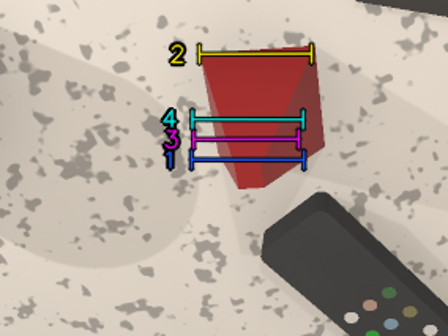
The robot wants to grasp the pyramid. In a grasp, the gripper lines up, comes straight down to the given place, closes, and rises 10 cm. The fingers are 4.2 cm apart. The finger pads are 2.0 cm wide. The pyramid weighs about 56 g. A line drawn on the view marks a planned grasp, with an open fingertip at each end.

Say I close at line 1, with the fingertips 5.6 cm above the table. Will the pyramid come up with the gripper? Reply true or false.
true
